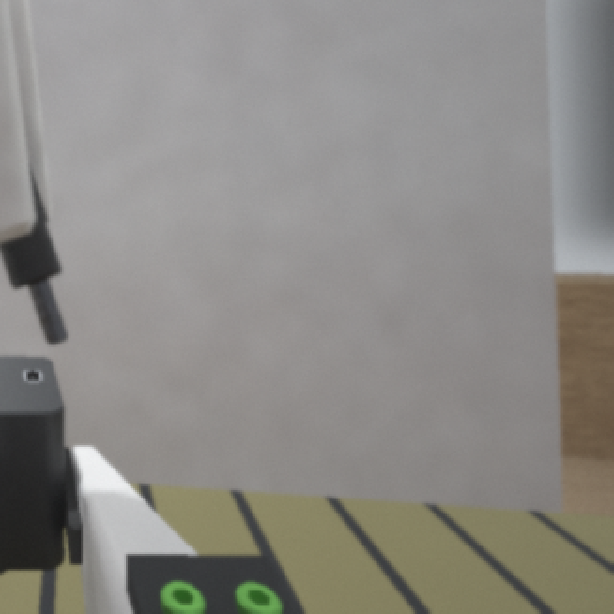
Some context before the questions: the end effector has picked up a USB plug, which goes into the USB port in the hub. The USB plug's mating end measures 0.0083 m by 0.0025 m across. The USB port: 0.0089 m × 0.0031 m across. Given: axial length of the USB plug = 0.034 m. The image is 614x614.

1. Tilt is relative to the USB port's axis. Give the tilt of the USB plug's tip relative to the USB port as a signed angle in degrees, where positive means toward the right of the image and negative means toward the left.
+19°

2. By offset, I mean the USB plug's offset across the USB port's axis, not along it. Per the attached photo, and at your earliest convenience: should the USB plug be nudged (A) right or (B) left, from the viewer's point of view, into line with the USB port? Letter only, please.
B

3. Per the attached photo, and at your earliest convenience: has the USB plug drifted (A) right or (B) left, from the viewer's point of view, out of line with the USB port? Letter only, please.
A

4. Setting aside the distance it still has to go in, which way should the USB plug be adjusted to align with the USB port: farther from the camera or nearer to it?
Farther
